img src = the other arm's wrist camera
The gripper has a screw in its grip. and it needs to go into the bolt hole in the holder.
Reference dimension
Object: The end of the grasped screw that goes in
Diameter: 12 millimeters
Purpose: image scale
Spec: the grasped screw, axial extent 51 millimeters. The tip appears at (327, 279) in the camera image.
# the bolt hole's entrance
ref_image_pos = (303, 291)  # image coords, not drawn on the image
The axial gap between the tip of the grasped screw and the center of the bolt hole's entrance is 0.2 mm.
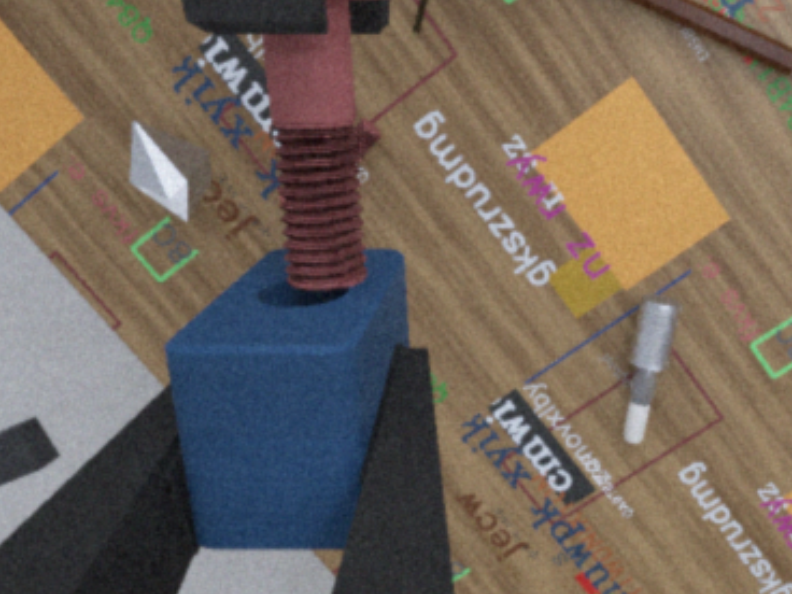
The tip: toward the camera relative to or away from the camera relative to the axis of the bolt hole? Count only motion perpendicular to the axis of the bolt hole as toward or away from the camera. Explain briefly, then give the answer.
Tip at (327, 279), bolt hole at (303, 291)
Gap along the axis ≈ 0.2 mm
Pushed straight in, it lands at (327, 281)
Its miss has a component of 8.3 px away from the camera
Scale that way ≈ 2.11 px/mm
Offset = 8.3 / 2.11 = 3.9 mm
Final answer: Away
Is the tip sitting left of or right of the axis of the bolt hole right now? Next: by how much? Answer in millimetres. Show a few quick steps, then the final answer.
Tip at (327, 279), bolt hole at (303, 291)
Gap along the axis ≈ 0.2 mm
Pushed straight in, it lands at (327, 281)
Its miss has a component of 25.4 px right
Scale that way ≈ 7.04 px/mm
Offset = 25.4 / 7.04 = 3.6 mm
Final answer: 3.6 mm right
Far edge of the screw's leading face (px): (326, 269)
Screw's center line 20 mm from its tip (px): (316, 145)
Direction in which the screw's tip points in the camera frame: [-0.01, 0.95, 0.32]
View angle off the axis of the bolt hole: 72°
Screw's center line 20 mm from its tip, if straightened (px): (315, 146)
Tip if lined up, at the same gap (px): (303, 290)
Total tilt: 1°
